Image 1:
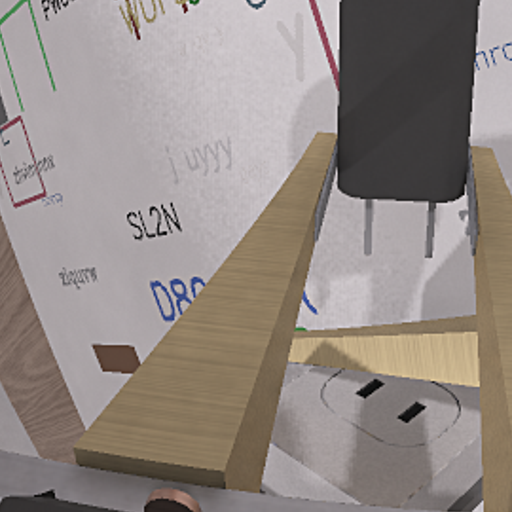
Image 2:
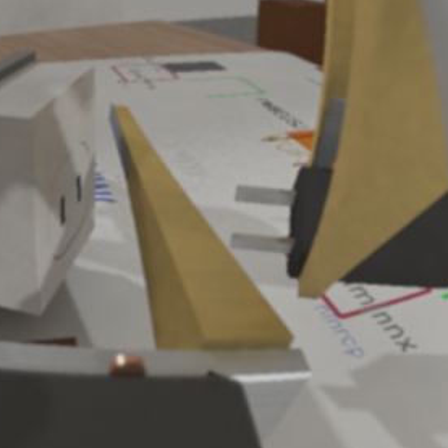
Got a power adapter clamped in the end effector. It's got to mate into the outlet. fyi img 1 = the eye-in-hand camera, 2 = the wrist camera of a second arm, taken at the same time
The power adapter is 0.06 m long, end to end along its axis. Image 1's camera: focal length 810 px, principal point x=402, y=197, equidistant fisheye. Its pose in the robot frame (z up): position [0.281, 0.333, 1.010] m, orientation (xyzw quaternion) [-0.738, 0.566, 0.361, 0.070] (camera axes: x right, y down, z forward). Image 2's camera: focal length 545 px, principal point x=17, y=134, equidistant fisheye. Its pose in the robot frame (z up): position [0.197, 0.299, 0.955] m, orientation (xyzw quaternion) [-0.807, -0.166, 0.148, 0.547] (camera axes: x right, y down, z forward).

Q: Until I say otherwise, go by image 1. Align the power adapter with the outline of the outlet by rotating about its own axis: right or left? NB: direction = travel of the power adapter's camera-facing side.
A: left

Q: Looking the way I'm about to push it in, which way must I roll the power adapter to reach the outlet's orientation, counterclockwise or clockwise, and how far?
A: Clockwise, 36°.

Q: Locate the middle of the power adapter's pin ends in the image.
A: x=398, y=250

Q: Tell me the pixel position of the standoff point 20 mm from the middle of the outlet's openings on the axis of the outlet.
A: x=397, y=333

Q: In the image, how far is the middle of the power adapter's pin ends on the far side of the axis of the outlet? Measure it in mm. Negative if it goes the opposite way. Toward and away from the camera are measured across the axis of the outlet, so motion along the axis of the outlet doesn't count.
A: 0

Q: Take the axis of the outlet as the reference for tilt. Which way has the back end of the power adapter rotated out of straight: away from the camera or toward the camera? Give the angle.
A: Away from the camera, 2°

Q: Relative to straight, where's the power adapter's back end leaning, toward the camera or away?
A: It's leaning away from the camera.

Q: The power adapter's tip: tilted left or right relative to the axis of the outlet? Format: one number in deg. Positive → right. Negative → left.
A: 2

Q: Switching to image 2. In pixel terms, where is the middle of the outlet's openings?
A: x=71, y=199

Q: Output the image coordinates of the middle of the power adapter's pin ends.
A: x=233, y=216

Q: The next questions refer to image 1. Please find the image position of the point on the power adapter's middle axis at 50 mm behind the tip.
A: x=409, y=15

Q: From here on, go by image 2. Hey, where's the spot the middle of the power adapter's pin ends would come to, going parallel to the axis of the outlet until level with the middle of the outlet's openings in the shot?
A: x=72, y=194

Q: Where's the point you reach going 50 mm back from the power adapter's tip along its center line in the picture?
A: x=422, y=232

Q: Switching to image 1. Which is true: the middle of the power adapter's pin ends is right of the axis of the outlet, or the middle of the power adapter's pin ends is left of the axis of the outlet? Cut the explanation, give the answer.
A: left

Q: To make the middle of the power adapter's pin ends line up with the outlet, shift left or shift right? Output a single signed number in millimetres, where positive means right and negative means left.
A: 1

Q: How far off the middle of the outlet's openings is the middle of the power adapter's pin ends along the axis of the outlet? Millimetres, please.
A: 41 mm

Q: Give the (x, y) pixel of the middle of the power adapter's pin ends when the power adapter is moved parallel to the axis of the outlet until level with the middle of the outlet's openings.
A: x=384, y=399

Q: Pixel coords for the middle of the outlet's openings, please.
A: x=390, y=400
